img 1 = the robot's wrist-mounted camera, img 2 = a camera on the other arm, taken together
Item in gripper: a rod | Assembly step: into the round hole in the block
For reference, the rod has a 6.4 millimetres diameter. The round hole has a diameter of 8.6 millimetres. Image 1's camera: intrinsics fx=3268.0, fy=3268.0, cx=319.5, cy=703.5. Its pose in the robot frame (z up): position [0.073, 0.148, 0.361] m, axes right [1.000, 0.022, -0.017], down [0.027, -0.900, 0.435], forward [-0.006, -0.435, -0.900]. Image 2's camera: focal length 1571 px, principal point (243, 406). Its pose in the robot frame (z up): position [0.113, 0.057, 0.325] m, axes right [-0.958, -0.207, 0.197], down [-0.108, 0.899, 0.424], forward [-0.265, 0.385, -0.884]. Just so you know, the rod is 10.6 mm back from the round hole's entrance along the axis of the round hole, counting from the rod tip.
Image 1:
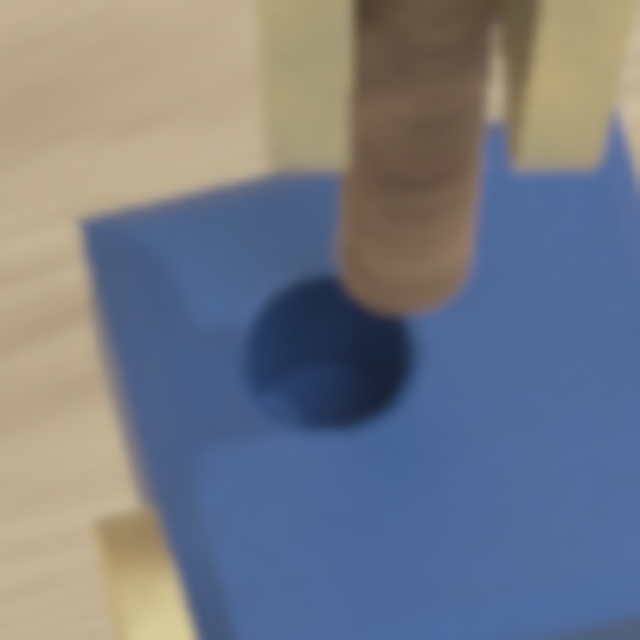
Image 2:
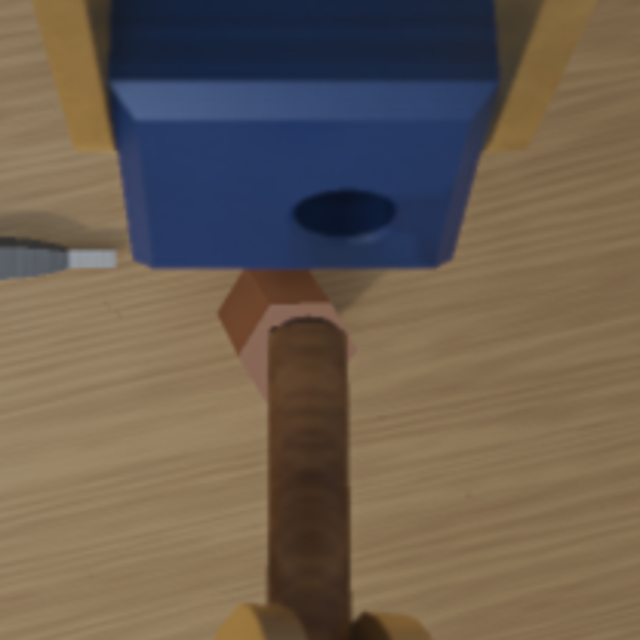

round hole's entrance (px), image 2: (344, 218)
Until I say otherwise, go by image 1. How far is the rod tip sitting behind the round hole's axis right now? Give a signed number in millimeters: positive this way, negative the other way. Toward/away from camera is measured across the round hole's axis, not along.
-0.2
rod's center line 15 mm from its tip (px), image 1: (414, 108)
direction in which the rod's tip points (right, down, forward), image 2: [0.01, -0.93, 0.36]
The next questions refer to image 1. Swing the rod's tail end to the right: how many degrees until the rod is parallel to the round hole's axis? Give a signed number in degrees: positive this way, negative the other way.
0
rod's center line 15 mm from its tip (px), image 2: (308, 504)
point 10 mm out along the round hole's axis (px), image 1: (330, 263)
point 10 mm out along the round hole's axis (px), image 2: (347, 326)
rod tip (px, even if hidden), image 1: (403, 263)
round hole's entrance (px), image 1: (329, 347)
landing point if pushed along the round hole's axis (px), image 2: (305, 211)
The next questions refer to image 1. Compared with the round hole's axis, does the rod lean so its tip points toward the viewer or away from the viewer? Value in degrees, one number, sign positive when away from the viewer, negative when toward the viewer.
-1
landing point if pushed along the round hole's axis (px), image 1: (398, 353)
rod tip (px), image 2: (307, 327)
